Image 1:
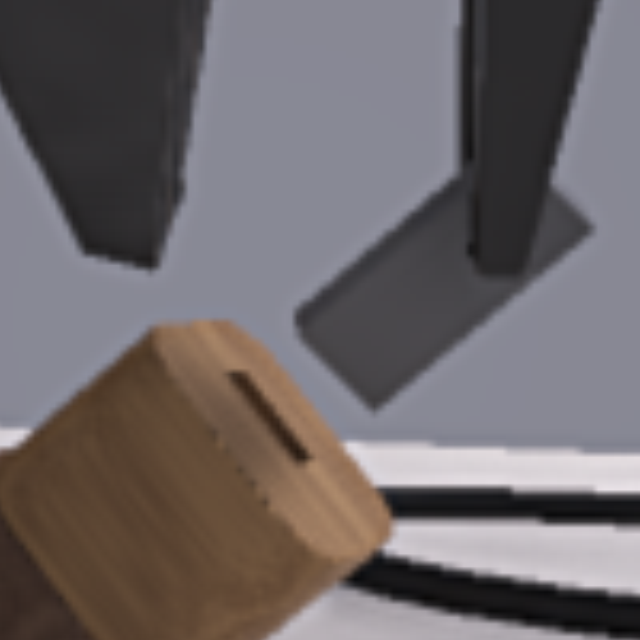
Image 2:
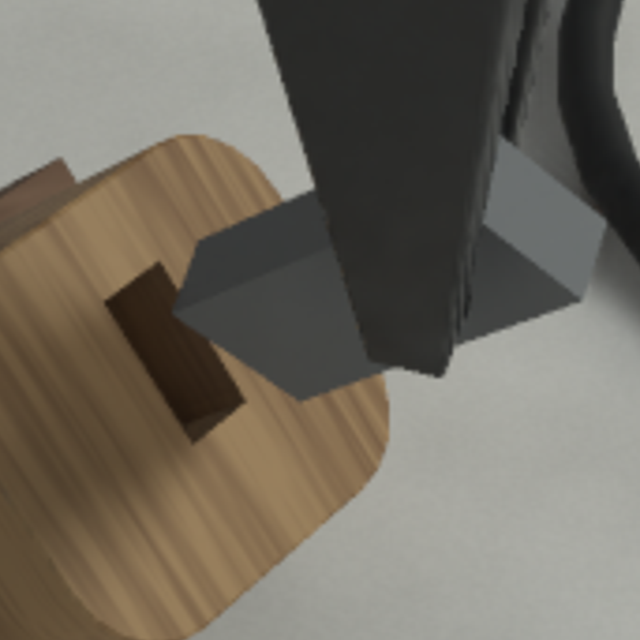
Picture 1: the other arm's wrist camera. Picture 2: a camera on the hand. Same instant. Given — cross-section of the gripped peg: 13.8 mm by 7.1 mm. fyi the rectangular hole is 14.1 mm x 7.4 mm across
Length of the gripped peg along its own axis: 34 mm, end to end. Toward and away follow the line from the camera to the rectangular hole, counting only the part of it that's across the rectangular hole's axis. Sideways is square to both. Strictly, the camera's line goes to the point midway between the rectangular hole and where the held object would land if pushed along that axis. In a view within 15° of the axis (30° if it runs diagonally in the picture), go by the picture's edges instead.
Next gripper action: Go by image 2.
Roll the gripped peg 28° clockwise, as seen from its back end. Then slide it straight in.
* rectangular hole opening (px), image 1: (270,417)
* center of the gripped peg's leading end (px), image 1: (334,362)
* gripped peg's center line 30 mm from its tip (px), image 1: (526,201)
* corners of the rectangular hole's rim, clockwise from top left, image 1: (225,372), (244,369), (314,460), (297,465)
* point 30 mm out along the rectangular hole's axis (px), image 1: (459,258)
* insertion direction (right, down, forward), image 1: [-0.74, 0.63, 0.25]
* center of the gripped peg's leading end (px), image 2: (249,322)
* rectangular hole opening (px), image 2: (176,352)
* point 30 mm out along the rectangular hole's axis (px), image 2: (403,261)
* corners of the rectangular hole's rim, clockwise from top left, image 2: (103,301), (159,260), (247,401), (193,445)
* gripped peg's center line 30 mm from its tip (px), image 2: (493,224)
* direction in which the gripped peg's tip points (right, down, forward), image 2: [-0.65, 0.12, 0.75]
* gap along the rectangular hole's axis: 10 mm
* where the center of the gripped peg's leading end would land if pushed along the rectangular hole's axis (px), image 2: (175,351)
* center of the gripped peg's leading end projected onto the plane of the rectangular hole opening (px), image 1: (269,416)
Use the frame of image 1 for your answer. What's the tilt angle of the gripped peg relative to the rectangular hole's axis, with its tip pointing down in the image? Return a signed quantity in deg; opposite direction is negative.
0
